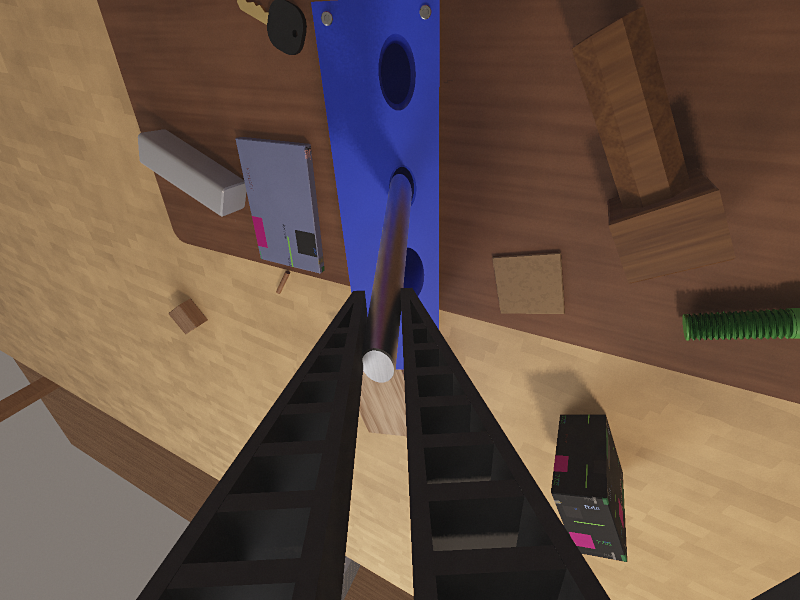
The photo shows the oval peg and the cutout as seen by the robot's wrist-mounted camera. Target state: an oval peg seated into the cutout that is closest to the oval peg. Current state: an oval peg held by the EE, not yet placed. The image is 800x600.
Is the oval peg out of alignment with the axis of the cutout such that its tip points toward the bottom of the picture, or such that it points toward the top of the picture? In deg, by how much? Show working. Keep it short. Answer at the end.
Tip at (400, 191)
50 mm back along its center line: (391, 262)
If it were straight, that would be at (403, 227)
The difference has a component of 37.0 px toward the bottom of the picture
At about 2.47 px/mm, that's 37.0 / 2.47 = 15.0 mm
Its back end leans asin(15.0 / 50) = 17° that way, so its tip points toward the top of the picture
Answer: up, 17°
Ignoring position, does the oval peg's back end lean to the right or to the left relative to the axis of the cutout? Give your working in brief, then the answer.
Tip at (400, 191)
50 mm back along its center line: (391, 262)
If it were straight, that would be at (403, 227)
The difference has a component of 12.3 px to the left
At about 2.65 px/mm, that's 12.3 / 2.65 = 4.6 mm
Its back end leans asin(4.6 / 50) = 5° that way, so its tip points to the right
Answer: left
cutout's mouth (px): (402, 188)
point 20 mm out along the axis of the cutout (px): (404, 199)
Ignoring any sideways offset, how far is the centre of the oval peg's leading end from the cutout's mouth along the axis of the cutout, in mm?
Hard to tell when looking along the axis: about 0 to 20 mm. A side view would help.
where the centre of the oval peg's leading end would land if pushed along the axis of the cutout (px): (400, 190)
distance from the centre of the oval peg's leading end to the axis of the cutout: 1.4 mm
